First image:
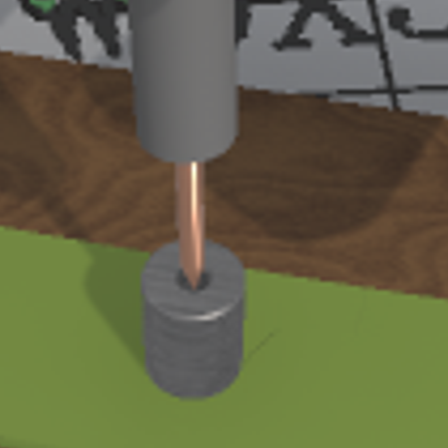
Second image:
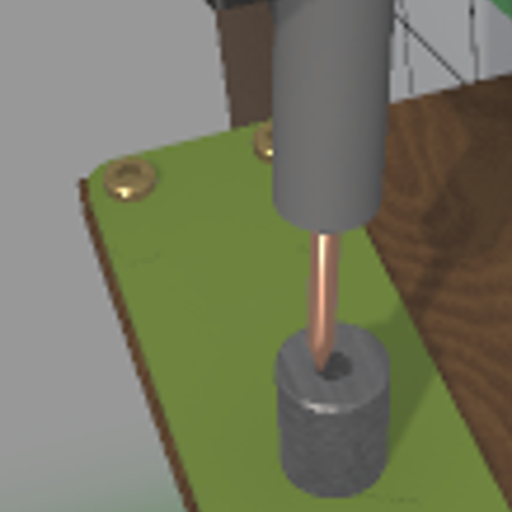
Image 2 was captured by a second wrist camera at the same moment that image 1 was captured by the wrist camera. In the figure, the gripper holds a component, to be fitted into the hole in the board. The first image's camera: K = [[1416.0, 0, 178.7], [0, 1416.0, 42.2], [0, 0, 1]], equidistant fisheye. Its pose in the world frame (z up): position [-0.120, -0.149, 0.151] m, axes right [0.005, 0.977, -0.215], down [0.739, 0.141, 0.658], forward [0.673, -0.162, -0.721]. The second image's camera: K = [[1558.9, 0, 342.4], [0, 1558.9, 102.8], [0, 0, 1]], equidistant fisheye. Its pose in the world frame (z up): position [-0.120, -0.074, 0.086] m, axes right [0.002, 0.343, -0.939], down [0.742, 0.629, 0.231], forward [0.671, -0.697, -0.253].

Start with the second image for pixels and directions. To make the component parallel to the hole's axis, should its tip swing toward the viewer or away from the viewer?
away

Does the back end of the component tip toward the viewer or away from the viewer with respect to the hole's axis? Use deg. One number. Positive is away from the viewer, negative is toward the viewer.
+4

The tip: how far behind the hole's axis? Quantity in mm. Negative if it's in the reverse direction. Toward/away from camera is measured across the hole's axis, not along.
-0.8

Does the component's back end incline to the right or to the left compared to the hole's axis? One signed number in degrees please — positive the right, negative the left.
+2

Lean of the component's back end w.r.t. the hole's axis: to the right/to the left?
right
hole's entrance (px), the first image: (193, 276)
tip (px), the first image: (194, 286)
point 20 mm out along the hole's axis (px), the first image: (194, 158)
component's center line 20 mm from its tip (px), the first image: (188, 159)
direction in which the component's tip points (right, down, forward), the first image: [0.04, 0.78, 0.62]
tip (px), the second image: (320, 369)
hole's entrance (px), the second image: (332, 363)
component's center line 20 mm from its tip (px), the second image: (325, 229)
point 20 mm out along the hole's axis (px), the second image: (331, 232)
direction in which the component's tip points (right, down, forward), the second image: [-0.04, 0.78, 0.62]
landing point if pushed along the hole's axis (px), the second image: (320, 370)
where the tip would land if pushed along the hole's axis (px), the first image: (194, 287)

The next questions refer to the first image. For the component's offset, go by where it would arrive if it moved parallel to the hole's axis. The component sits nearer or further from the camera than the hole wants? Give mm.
Nearer, 1.6 mm.
